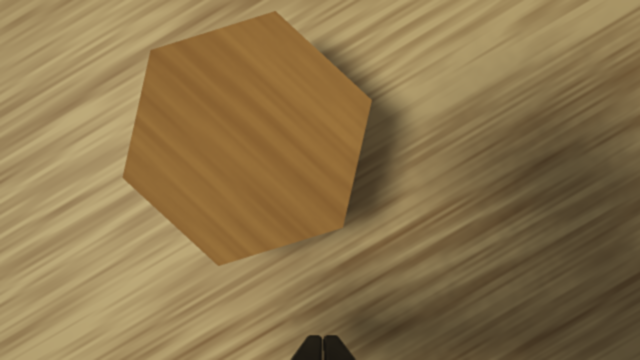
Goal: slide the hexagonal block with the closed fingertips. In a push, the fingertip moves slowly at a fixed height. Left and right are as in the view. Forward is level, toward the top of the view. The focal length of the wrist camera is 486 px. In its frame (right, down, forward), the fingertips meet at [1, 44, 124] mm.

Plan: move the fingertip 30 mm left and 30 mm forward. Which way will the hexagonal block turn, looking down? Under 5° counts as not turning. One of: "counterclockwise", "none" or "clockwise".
clockwise
